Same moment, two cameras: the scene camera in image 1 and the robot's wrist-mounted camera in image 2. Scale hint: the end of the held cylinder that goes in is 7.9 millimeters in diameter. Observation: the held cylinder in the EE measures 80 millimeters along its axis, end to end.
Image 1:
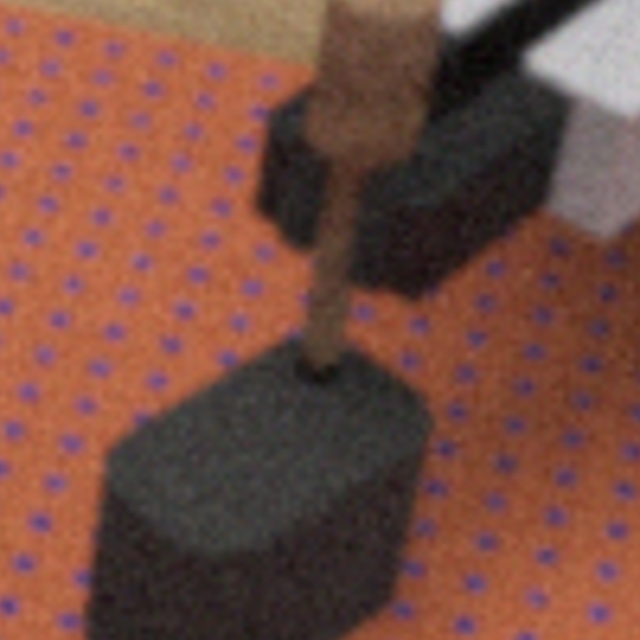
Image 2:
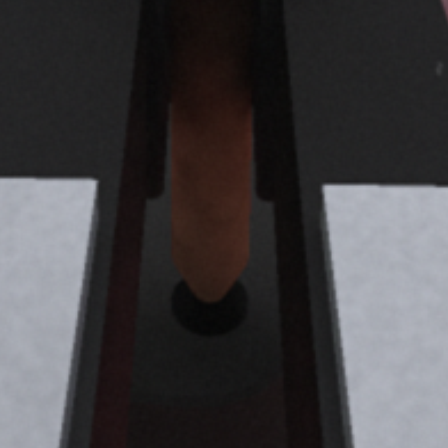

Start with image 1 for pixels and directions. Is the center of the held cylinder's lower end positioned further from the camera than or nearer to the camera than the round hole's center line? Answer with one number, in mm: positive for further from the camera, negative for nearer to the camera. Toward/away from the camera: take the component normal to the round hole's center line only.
0
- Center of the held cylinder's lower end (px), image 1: (318, 362)
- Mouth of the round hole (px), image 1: (316, 371)
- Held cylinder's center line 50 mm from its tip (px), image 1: (361, 134)
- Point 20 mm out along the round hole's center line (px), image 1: (332, 283)
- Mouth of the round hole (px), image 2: (209, 301)
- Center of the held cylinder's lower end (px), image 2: (209, 288)
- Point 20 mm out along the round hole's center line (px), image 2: (211, 142)
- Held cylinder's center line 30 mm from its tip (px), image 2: (211, 40)
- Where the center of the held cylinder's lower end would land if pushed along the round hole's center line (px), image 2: (209, 302)
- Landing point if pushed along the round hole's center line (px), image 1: (316, 371)
